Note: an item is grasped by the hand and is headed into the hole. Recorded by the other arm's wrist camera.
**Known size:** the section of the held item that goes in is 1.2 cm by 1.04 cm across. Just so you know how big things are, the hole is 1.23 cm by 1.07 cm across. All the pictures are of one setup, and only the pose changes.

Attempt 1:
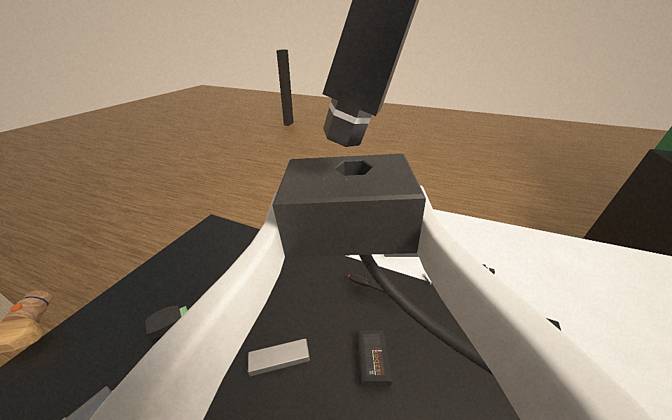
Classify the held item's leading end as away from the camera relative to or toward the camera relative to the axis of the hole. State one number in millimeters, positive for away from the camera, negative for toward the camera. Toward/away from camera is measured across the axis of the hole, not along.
-3.9
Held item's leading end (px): (341, 137)
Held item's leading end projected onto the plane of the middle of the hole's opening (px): (342, 173)

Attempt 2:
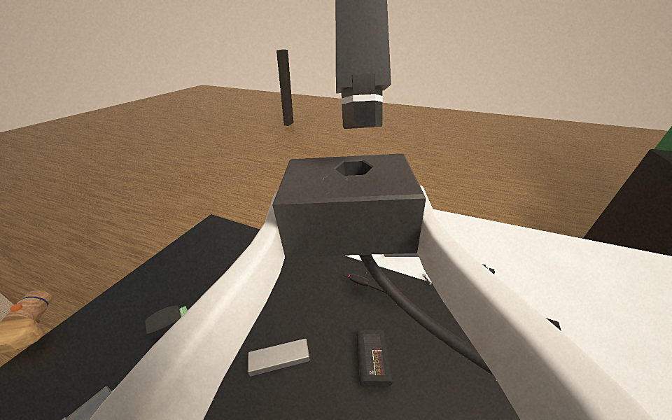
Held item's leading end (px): (362, 127)
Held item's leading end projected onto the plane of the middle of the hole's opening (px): (362, 166)

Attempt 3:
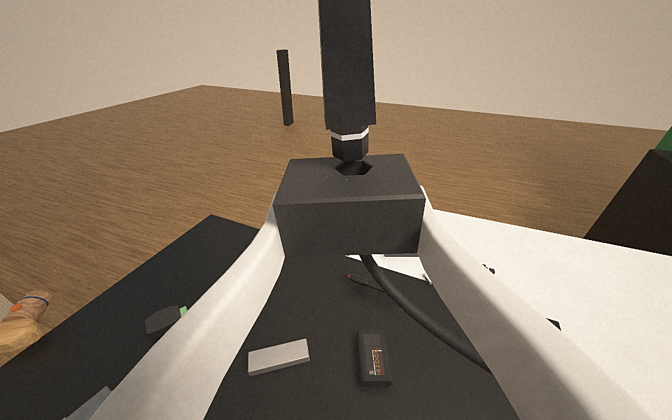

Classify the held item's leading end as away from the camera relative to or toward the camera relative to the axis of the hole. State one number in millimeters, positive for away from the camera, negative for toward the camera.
+2.9
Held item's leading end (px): (350, 154)
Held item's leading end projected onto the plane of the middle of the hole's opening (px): (351, 163)

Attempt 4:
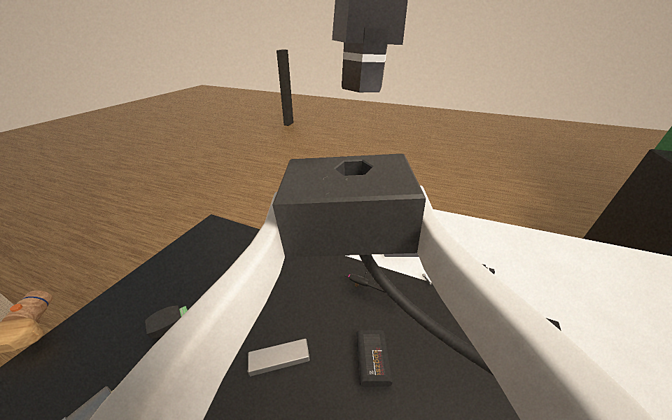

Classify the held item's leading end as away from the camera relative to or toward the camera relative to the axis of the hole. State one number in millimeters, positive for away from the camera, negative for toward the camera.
-1.0
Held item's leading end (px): (361, 88)
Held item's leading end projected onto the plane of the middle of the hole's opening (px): (362, 168)

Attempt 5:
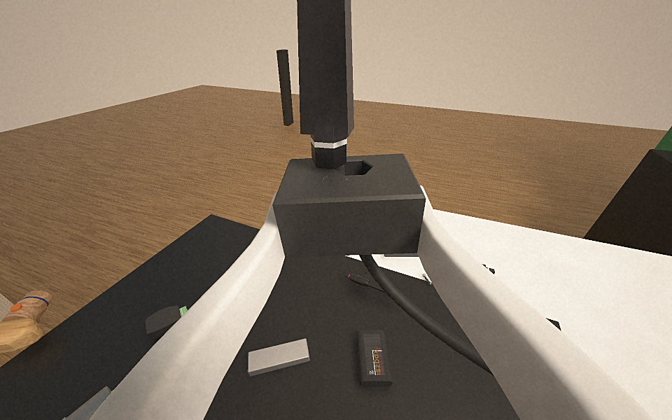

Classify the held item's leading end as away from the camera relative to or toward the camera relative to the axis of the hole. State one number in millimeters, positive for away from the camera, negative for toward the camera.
+2.6
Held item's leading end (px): (328, 162)
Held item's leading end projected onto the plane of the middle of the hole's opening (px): (329, 165)

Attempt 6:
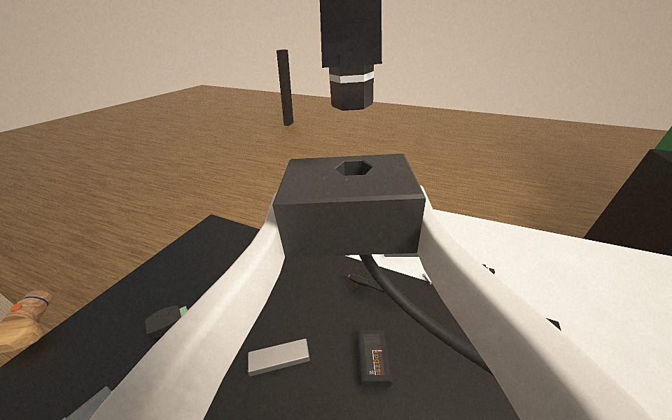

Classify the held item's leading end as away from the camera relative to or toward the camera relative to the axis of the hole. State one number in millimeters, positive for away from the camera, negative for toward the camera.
0.0
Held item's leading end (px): (352, 105)
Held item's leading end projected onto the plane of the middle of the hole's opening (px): (353, 167)

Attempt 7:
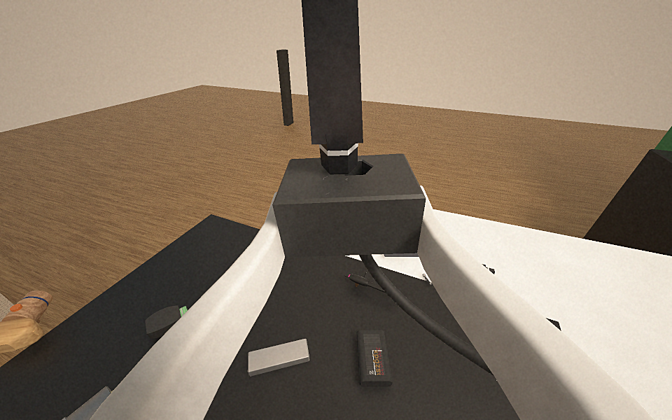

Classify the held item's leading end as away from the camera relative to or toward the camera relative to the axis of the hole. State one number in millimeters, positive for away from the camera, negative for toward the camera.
-0.1
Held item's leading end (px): (339, 165)
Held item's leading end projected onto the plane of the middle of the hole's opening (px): (339, 167)
